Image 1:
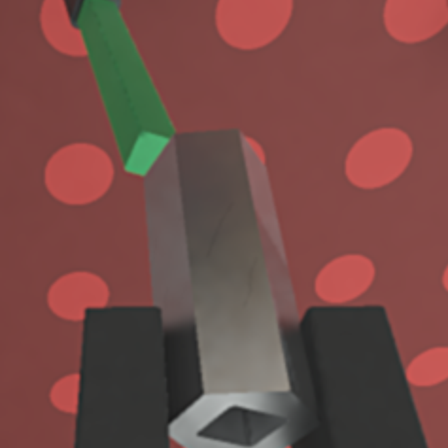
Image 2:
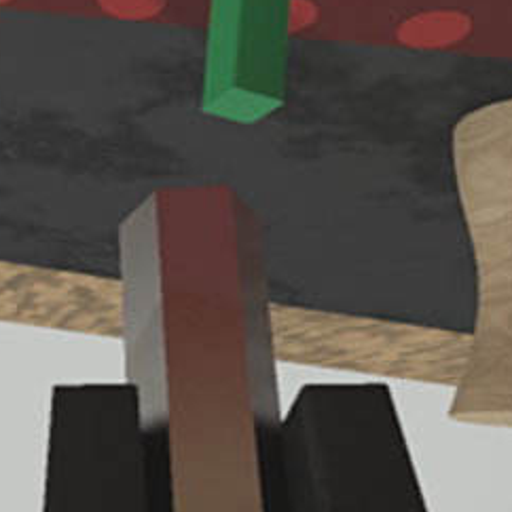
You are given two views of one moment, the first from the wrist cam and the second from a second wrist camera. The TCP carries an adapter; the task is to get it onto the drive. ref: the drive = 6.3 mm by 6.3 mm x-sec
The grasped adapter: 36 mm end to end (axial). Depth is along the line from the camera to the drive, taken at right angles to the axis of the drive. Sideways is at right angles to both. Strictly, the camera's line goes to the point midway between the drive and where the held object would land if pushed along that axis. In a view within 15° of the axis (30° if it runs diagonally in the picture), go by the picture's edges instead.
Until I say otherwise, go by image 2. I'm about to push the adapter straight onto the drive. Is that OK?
Not yet. Swing the adapter's tail end 8 degrees left and 13 degrees away from the camera, pivoting on its leading end. Roll it 4 degrees counterclockwise, as seen from its tail end. Shift the adapter 4.6 mm right and 3.3 mm toward the camera. Then slide it straight on.
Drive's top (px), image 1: [153, 156]
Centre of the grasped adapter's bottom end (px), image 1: [203, 170]
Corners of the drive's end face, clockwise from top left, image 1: [141, 130], [182, 142], [164, 181], [124, 170]
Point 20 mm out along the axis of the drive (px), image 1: [184, 234]
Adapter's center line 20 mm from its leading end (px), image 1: [222, 295]
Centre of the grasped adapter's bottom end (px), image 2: [188, 219]
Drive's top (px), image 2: [241, 106]
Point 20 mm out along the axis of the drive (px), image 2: [226, 286]
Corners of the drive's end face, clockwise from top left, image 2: [200, 110], [232, 86], [284, 102], [250, 124]
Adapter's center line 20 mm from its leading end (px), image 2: [201, 388]
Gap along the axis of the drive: 11.9 mm
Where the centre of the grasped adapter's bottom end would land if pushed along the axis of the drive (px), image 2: [197, 119]
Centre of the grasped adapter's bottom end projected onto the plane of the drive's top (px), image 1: [183, 128]
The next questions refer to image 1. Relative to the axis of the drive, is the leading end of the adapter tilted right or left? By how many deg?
12 degrees right
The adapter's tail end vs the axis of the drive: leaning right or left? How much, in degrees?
12 degrees left
